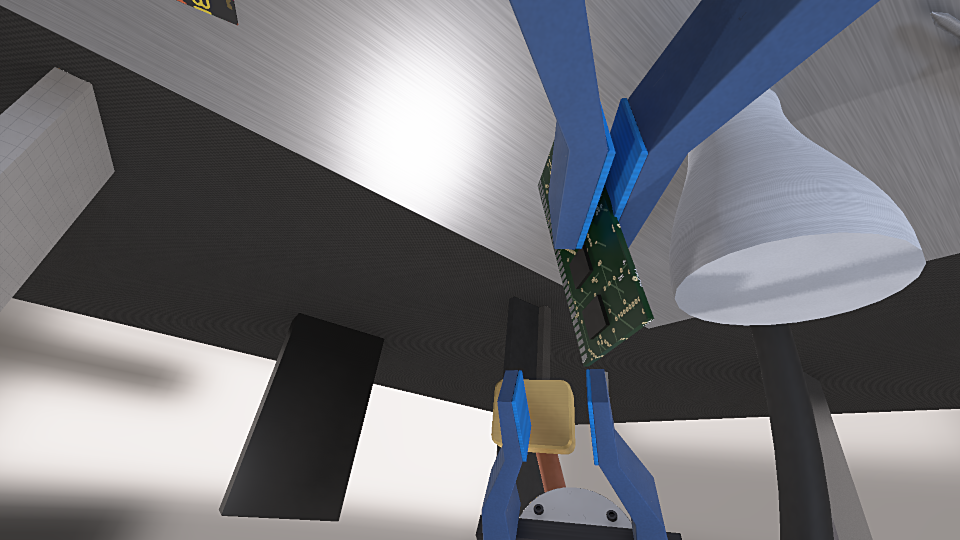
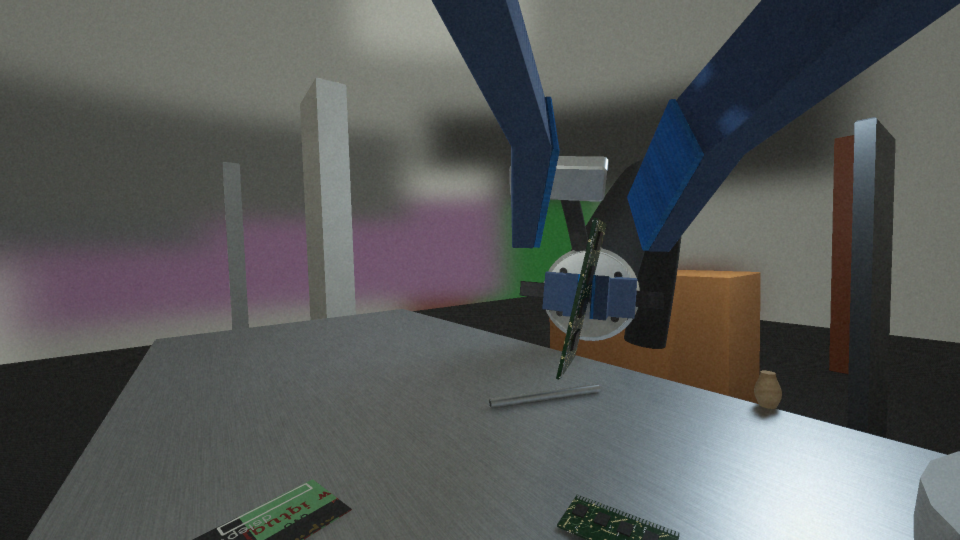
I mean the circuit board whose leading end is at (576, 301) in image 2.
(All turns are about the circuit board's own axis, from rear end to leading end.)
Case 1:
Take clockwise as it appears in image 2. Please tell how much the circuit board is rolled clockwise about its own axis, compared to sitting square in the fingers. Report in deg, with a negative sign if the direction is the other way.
9
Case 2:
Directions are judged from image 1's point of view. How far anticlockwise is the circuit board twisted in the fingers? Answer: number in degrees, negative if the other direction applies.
9
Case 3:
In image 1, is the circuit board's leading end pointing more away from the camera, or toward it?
Away
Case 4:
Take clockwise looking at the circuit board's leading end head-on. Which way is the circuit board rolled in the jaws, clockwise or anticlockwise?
Clockwise
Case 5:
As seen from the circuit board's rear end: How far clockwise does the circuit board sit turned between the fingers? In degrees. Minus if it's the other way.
-9
